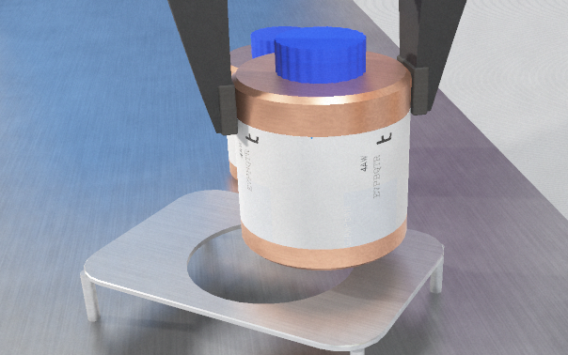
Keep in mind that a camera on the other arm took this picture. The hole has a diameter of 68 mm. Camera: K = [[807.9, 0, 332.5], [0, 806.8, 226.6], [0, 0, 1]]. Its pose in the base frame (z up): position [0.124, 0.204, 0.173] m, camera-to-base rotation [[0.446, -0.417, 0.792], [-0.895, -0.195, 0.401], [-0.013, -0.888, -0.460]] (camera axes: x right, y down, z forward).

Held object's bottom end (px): (324, 231)
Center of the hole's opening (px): (271, 258)
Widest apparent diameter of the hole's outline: 169 px
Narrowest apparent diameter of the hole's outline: 83 px
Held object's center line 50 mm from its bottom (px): (321, 113)
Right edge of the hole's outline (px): (355, 254)
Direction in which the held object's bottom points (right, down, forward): [0.01, 0.89, 0.46]
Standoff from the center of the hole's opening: 9 mm
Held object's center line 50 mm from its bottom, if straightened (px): (321, 113)
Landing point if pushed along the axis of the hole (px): (324, 251)
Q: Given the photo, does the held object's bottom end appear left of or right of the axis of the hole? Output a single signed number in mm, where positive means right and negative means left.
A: +21
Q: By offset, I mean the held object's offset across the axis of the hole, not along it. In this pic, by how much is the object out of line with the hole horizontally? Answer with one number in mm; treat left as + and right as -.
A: -21 mm
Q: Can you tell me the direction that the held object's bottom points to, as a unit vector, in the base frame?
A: [0.00, 0.00, -1.00]
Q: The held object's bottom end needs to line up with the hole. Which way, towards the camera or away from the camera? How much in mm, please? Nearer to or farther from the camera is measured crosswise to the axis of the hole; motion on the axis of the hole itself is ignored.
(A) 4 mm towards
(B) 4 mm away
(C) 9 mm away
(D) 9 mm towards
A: A
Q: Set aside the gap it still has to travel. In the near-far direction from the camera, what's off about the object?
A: It's too far from the camera.
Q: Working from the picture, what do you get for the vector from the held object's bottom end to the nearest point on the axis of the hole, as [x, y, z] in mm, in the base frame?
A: [-13.7, 16.9, 0.0]
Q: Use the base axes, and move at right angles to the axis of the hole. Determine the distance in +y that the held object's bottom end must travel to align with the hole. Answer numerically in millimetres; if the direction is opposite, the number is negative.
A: +17
